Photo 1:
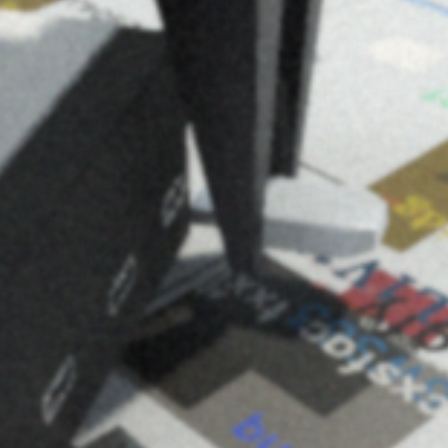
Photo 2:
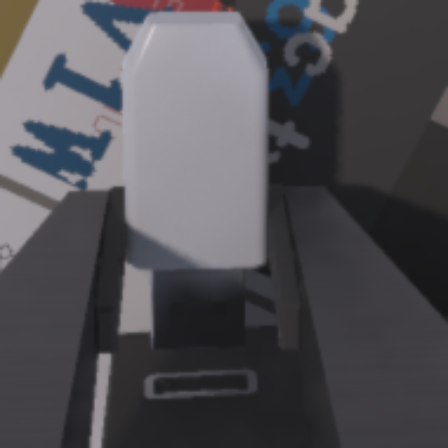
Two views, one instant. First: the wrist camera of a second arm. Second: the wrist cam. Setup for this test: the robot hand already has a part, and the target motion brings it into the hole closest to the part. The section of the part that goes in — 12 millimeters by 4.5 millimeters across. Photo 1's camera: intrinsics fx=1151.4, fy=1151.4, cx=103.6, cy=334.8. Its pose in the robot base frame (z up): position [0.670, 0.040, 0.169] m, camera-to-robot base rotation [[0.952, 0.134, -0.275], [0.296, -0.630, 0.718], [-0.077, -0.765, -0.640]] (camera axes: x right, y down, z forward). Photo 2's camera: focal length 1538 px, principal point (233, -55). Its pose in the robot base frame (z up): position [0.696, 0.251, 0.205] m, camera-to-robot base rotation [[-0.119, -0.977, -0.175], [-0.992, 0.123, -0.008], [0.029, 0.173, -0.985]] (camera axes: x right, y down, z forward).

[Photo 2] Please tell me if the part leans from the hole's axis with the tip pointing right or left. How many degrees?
Left, 1.9°
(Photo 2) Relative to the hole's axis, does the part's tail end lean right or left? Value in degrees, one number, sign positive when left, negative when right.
-1.9
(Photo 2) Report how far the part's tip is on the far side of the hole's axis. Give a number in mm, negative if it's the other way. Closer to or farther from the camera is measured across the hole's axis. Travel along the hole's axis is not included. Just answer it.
0.1
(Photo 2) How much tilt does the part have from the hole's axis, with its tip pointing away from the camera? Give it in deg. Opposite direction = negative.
2.8
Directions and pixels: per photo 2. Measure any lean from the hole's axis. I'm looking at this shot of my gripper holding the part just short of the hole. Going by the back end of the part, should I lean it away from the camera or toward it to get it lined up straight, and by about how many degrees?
Away from the camera, 2.8°
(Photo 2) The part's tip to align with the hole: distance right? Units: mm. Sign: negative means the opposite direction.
0.0
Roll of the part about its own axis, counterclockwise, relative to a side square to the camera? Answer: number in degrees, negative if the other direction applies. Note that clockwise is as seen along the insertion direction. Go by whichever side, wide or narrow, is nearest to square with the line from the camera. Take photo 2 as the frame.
0.0
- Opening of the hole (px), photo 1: (174, 199)
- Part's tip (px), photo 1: (197, 202)
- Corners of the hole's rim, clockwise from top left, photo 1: (182, 176), (182, 193), (166, 221), (165, 204)
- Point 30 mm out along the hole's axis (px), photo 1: (298, 217)
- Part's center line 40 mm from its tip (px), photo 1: (367, 224)
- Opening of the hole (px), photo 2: (200, 384)
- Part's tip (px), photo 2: (198, 341)
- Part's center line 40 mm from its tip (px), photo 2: (194, 42)
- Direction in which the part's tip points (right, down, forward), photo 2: [0.01, 0.98, 0.22]
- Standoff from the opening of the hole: 5.9 mm
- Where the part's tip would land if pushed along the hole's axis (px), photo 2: (200, 383)
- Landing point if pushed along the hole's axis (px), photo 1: (174, 199)
